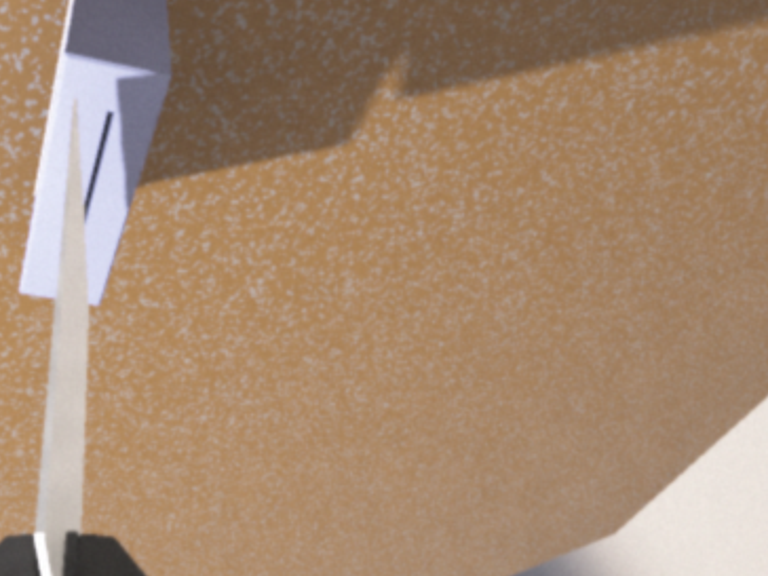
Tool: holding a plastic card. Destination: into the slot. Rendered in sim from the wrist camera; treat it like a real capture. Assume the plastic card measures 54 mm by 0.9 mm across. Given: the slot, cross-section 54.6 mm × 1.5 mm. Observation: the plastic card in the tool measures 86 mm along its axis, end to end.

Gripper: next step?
Swing the plastic card's rear end 3 deg to the far side, pivoting on its tip. Roll it 13 deg clockwise, as seen from its rear end. Move the plastic card 0.9 mm right and 7.0 mm to the far side. Then guide it straight in.
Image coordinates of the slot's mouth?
[86, 209]
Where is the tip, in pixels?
[82, 209]
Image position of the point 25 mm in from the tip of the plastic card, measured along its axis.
[77, 289]
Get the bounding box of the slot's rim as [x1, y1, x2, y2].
[63, 113, 113, 285]
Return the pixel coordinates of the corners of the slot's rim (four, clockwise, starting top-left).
[106, 113], [113, 115], [69, 285], [63, 284]
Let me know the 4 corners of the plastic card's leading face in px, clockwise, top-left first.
[73, 104], [78, 104], [88, 293], [85, 293]
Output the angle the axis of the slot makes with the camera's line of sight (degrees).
41
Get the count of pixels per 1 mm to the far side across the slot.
3.2
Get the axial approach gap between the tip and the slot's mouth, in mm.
8.3
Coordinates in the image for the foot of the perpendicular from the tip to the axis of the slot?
[84, 233]
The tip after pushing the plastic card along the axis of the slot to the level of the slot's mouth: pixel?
[84, 185]
